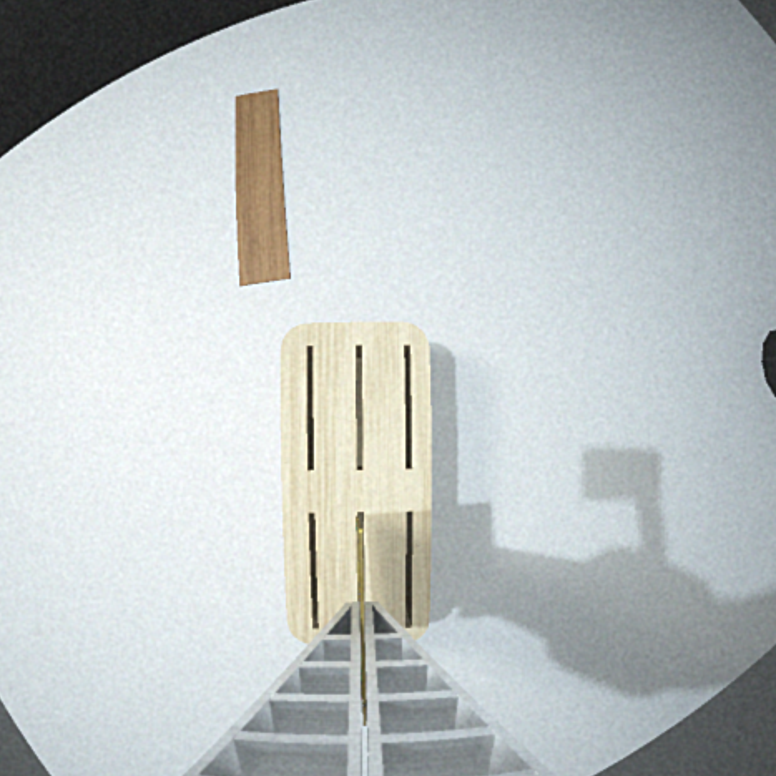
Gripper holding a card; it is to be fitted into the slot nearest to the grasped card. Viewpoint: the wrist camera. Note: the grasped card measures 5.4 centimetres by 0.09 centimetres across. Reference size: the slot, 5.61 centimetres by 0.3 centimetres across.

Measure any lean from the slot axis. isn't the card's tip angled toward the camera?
no

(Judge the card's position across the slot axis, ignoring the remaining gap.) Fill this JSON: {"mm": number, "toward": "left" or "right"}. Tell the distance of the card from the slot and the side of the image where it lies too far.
{"mm": 1.5, "toward": "left"}
